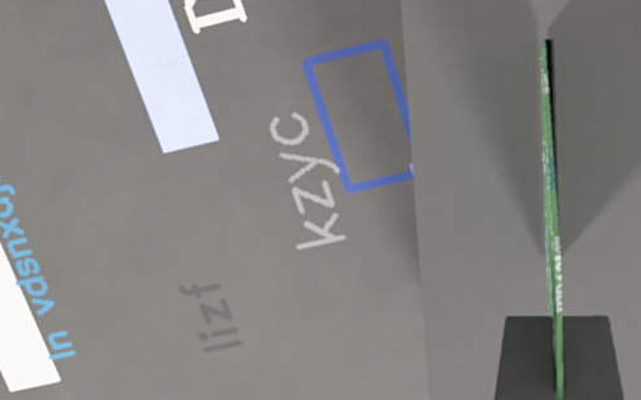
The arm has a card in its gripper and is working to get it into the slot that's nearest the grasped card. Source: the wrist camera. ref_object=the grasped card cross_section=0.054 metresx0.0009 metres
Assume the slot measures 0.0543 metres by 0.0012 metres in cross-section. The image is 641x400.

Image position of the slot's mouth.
(551,159)

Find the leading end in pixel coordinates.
(545,161)

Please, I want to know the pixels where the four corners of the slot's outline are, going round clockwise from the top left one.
(545,44), (551,44), (557,266), (552,267)

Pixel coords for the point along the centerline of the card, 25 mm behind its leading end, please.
(549,218)

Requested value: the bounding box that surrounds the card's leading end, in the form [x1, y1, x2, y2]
[540, 48, 550, 268]

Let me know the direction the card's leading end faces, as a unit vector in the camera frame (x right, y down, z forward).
[0.04, -0.31, 0.95]

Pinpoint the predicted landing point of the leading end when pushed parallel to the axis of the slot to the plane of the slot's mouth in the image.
(545,157)

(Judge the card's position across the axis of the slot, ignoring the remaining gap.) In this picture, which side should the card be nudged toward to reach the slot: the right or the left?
It should be nudged toward the right.

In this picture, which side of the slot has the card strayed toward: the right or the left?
It has strayed toward the left.

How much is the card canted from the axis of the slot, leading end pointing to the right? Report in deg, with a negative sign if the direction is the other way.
-1
